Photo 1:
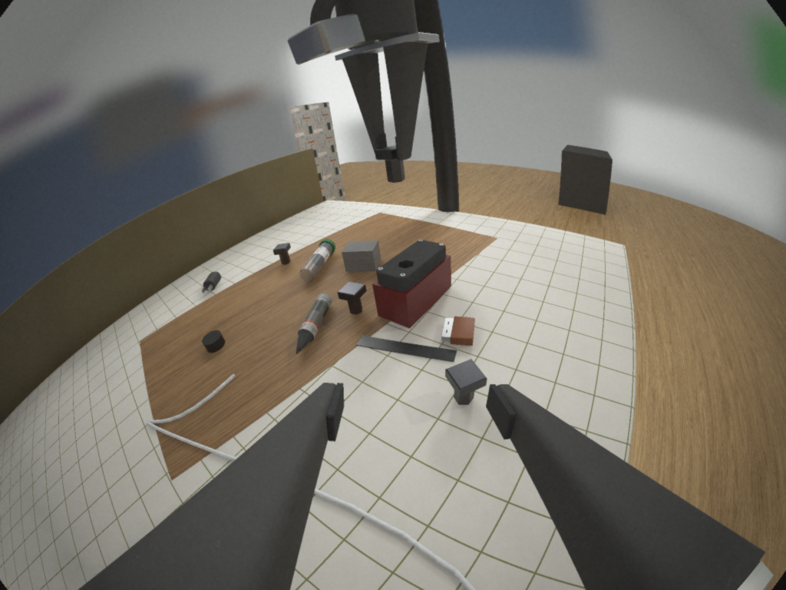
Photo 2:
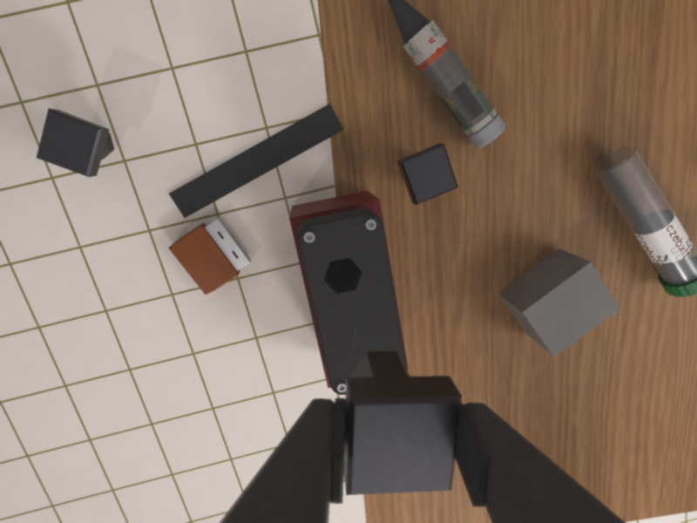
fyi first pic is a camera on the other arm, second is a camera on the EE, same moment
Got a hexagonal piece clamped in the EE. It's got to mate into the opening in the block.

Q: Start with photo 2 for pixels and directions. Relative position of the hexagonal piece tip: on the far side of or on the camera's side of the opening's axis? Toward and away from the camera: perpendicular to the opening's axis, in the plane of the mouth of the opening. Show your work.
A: Photo 2: tip at [379, 373], opening at [343, 275]
Photo 1: tip at [396, 181], opening at [405, 264]
Let g be the gap along the axis, d the offset away from photo 2's camera, and s the offset to the right in photo 2
s ≈ 2.2 mm
In photo 2 it looks 28.4 mm out along the axis: 0.29 g + 0.96 d - 0.02 s = 28.4
In photo 1 it looks 77.5 mm out along the axis: 0.88 g + 0.4 d + 0.25 s = 77.5
Solving: g = 85.7 mm, d = 3.7 mm
=> Far side
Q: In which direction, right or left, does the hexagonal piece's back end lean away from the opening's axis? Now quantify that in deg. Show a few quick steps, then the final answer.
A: Tip at [379, 373]
30 mm back along its center line: [401, 443]
If it were straight, that would be at [401, 443]
The difference has a component of 0.2 px right
At about 4.76 px/mm, that's 0.2 / 4.76 = 0.0 mm
Its back end leans asin(0.0 / 30) = 0° that way
=> 0 degrees
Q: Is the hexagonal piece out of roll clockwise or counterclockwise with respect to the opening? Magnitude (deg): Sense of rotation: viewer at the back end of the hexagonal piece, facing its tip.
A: Clockwise, 13 degrees
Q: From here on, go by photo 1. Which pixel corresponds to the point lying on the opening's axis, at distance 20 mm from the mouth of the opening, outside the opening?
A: [403, 246]
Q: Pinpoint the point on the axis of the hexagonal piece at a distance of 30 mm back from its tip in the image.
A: [392, 149]
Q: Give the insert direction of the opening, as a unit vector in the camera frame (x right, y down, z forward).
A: [0.12, 0.82, 0.56]
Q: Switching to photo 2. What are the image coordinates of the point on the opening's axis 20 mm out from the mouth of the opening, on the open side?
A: [346, 289]
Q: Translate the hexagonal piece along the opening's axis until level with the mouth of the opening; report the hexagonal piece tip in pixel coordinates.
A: [349, 281]
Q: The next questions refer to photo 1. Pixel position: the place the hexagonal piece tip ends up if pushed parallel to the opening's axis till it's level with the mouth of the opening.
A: [405, 262]
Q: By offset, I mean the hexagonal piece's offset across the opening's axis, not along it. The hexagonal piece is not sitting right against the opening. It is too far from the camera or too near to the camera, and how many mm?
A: Too far from the camera, by 4.3 mm.
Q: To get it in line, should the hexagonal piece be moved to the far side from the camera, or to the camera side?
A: To the camera side, 4.3 mm.
